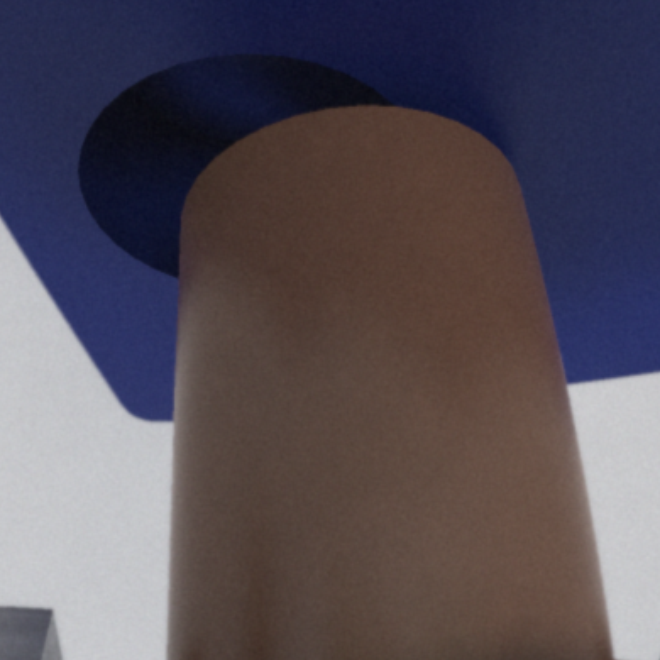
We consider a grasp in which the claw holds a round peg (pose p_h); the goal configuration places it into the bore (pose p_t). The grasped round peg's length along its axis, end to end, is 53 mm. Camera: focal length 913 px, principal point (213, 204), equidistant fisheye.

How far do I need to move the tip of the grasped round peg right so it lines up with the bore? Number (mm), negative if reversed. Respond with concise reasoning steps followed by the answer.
Leading end at (351, 210), bore at (252, 189)
Gap along the axis ≈ 0.8 mm
Pushed straight in, it lands at (350, 204)
Its miss has a component of 97.9 px right
Scale that way ≈ 11.92 px/mm
Offset = 97.9 / 11.92 = 8.2 mm
Answer: -8.2

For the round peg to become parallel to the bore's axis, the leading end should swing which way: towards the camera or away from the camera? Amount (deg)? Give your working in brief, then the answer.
Leading end at (351, 210)
30 mm back along its center line: (382, 560)
If it were straight, that would be at (366, 556)
The difference has a component of 4.4 px away from the camera
At about 4.86 px/mm, that's 4.4 / 4.86 = 0.9 mm
Its rear end leans asin(0.9 / 30) = 2° that way, so its leading end points towards the camera
Answer: 2° away

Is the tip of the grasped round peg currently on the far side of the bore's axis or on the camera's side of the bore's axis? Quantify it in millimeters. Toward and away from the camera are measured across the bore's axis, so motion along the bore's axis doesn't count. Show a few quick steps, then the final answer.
Leading end at (351, 210), bore at (252, 189)
Gap along the axis ≈ 0.8 mm
Pushed straight in, it lands at (350, 204)
Its miss has a component of 16.3 px away from the camera
Scale that way ≈ 7.9 px/mm
Offset = 16.3 / 7.9 = 2.1 mm
Answer: 2.1 mm to the far side

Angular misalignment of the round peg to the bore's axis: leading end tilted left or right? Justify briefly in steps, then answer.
Leading end at (351, 210)
30 mm back along its center line: (382, 560)
If it were straight, that would be at (366, 556)
The difference has a component of 17.3 px right
At about 14.97 px/mm, that's 17.3 / 14.97 = 1.2 mm
Its rear end leans asin(1.2 / 30) = 2° that way, so its leading end points left
Answer: left
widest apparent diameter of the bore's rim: 349 px
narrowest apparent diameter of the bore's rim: 235 px
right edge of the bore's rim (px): (427, 186)
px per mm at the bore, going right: 12.0
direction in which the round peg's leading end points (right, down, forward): [0.01, -0.77, 0.63]
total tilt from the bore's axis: 3°
